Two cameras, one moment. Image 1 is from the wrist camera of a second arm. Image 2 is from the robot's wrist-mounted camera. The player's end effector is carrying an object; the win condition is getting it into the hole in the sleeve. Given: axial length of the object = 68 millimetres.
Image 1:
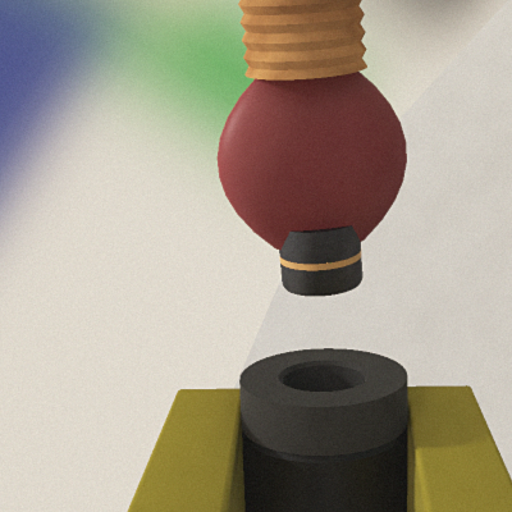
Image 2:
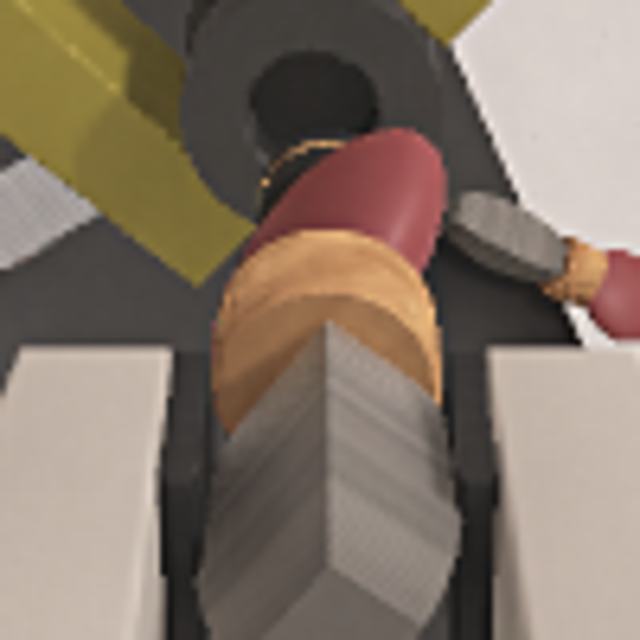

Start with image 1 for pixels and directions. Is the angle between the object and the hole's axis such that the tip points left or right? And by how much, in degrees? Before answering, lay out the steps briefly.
Tip at (322, 283)
30 mm back along its center line: (304, 50)
If it were straight, that would be at (317, 48)
The difference has a component of 12.9 px left
At about 8.17 px/mm, that's 12.9 / 8.17 = 1.6 mm
Its back end leans asin(1.6 / 30) = 3° that way, so its tip points right
Answer: 3° right
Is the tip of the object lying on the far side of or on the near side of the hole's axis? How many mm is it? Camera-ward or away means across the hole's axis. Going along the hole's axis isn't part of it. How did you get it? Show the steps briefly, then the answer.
Image 1: tip at (322, 283), hole at (323, 375)
Image 2: tip at (325, 191), hole at (311, 117)
Let g be the gap along the axis, d the offset away from image 1's camera, and s the offset to the right in image 1
s ≈ 0.1 mm
In image 1 it looks 12.1 mm out along the axis: 0.94 g + 0.35 d = 12.1
In image 2 it looks 1.0 mm across the axis (right is positive): 0.72 d - 0.7 s = 1.0
Solving: g = 12.3 mm, d = 1.5 mm
Answer: 1.5 mm to the far side
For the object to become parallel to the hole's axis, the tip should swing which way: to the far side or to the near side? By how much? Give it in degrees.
4° to the near side
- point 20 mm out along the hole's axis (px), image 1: (320, 228)
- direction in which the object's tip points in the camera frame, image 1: [0.06, 0.94, 0.34]
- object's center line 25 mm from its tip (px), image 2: (326, 316)
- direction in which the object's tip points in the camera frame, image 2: [0.00, -0.46, 0.89]
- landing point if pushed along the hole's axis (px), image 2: (324, 129)
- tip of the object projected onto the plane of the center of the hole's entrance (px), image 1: (324, 371)
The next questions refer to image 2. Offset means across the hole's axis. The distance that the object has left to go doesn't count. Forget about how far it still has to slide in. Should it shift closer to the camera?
Yes
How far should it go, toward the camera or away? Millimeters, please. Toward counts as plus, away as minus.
+1.2 mm
